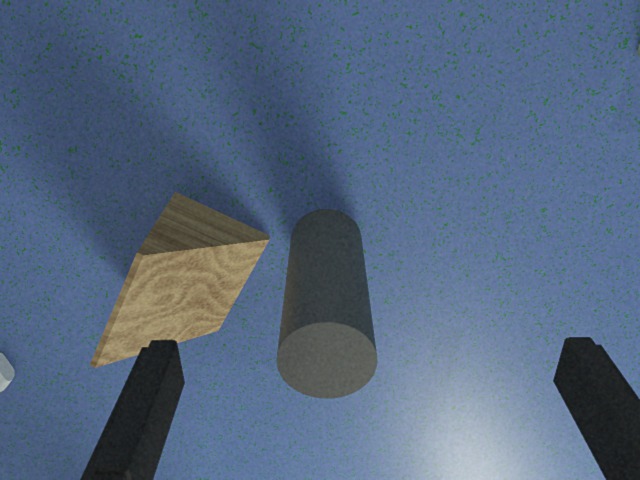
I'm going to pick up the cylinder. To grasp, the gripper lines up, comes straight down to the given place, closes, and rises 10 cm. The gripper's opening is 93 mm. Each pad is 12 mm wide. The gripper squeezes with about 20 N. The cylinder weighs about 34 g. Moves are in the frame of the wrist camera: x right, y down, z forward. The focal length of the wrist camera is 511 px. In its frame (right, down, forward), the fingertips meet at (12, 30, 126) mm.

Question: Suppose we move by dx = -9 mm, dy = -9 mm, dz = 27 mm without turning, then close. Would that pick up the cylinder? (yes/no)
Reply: yes

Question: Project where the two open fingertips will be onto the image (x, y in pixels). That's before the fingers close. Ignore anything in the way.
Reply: (175, 309) and (484, 307)

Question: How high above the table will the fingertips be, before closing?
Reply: 45 mm

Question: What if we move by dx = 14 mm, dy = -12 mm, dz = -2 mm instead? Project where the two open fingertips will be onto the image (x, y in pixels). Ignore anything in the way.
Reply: (237, 316) and (620, 313)

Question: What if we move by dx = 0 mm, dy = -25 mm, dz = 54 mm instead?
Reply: (222, 255) and (486, 253)

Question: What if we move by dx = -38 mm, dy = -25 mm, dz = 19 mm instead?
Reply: (67, 259) and (392, 256)

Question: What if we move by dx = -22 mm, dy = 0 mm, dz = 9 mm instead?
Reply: (107, 353) and (457, 351)

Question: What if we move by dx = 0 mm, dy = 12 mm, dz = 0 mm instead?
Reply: (181, 409) and (557, 408)

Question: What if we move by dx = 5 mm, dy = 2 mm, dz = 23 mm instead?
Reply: (220, 349) and (539, 347)

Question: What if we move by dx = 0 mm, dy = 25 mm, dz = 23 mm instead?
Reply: (202, 428) and (521, 427)
